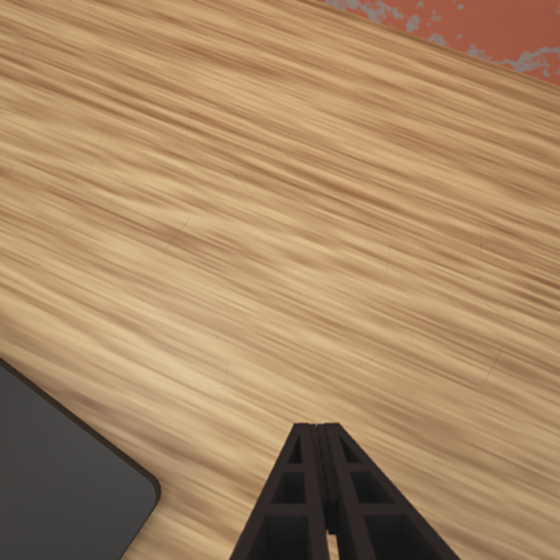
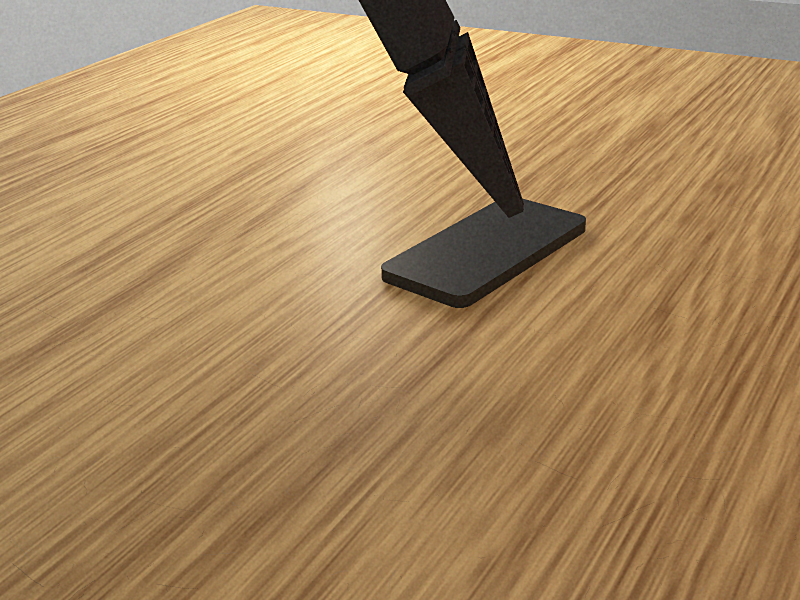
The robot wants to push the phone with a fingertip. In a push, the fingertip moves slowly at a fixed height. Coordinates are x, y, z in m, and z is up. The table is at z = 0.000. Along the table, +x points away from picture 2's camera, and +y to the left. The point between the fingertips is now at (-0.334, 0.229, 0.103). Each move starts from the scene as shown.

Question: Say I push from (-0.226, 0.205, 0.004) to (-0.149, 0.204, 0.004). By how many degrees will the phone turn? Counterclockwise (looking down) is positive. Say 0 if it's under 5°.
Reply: 24

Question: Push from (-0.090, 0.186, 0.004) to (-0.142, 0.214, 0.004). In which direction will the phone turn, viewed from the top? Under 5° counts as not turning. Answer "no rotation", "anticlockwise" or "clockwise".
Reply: no rotation

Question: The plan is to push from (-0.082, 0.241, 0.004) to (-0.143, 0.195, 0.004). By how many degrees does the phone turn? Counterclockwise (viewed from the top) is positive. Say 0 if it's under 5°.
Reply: -26
